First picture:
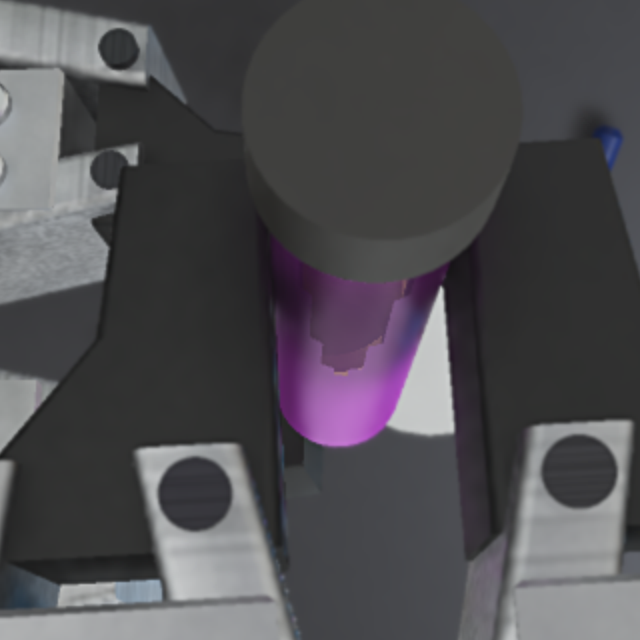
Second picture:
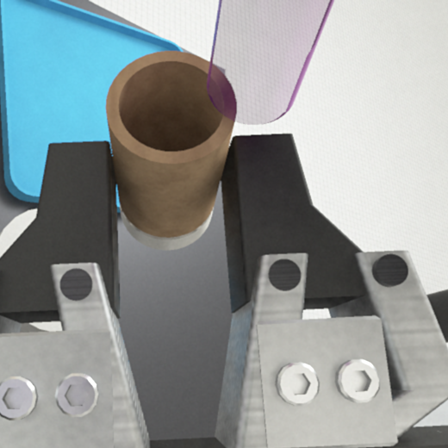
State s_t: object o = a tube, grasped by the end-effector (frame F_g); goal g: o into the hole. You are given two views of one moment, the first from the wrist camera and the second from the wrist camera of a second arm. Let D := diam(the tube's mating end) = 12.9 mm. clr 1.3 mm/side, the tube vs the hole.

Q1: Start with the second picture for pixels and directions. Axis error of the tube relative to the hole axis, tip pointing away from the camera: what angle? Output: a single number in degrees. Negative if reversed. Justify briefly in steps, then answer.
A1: Tip at (250, 90)
10 mm back along its center line: (263, 42)
If it were straight, that would be at (263, 44)
The difference has a component of 1.8 px farther from the camera
At about 6.39 px/mm, that's 1.8 / 6.39 = 0.3 mm
Its tail end leans asin(0.3 / 10) = 2° that way, so its tip points closer to the camera
Answer: -2

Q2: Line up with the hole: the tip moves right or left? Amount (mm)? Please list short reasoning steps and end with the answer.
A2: Tip at (250, 90), hole at (171, 105)
Gap along the axis ≈ 1.3 mm
Pushed straight in, it lands at (249, 95)
Its miss has a component of 75.4 px right
Scale that way ≈ 6.85 px/mm
Offset = 75.4 / 6.85 = 11.0 mm
Answer: 11.0 mm left

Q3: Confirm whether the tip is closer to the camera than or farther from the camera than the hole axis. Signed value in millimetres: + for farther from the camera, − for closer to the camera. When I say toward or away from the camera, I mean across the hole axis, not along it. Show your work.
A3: The second picture: tip at (250, 90), hole at (171, 105)
The first picture: tip at (337, 387), hole at (330, 285)
Let g be the gap along the axis, d the offset away from the second picture's camera, and s the offset to the right in the second picture
s ≈ 11.0 mm
In the second picture it looks 2.5 mm out along the axis: 0.56 g + 0.83 d - 0.1 s = 2.5
In the first picture it looks 0.9 mm across the axis (right is positive): 0.97 d - 0.22 s = 0.9
Solving: g = 1.4 mm, d = 3.4 mm
Answer: 3.4
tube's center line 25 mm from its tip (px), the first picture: (348, 317)
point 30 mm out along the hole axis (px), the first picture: (332, 169)
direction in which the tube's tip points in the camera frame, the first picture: [-0.01, 0.19, 0.98]
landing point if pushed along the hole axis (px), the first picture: (337, 390)

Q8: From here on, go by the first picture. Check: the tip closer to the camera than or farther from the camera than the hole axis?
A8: closer

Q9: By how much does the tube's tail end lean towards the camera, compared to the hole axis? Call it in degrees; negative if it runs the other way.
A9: 0
